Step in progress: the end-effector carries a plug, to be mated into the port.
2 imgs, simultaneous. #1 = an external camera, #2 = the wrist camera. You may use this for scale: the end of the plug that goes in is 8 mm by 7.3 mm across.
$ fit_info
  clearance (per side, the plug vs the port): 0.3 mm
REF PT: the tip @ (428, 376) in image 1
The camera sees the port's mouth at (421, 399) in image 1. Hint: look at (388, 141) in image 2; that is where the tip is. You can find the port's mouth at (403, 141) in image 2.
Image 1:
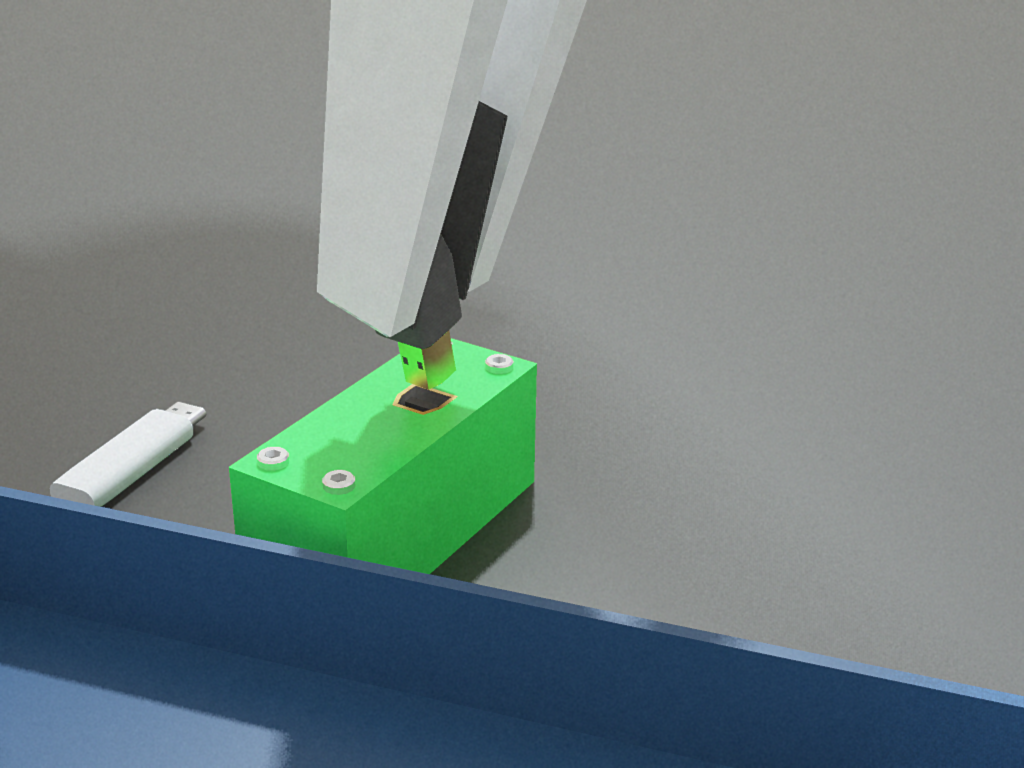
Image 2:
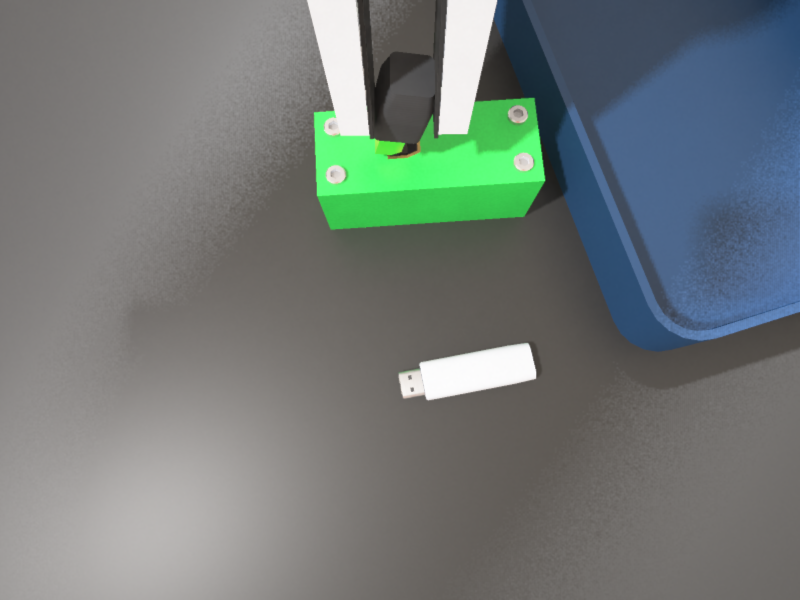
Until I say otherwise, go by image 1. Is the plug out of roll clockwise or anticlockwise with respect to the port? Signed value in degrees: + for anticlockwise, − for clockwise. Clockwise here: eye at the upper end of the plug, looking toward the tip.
-3

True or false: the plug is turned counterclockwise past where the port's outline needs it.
False

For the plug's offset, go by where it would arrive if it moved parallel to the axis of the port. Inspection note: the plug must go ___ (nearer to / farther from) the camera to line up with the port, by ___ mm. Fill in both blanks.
Nearer to, 4.2 mm

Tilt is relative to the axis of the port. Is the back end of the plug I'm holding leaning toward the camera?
Yes.

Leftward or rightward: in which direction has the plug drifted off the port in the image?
Rightward
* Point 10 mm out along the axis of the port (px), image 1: (421, 353)
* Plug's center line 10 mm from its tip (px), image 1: (420, 334)
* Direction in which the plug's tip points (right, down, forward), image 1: [0.11, 0.78, 0.61]
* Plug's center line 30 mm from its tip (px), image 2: (410, 79)
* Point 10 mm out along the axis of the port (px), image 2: (402, 123)
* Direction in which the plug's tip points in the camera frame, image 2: [-0.19, 0.19, 0.96]
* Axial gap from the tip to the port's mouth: 2.8 mm
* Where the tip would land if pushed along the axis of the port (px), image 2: (388, 146)
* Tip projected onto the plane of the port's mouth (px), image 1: (429, 389)

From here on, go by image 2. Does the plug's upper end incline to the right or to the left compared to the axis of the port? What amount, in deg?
Right, 12°

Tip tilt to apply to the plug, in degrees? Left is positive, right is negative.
-12°

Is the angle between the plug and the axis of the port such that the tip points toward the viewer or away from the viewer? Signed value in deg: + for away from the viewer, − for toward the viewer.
+1
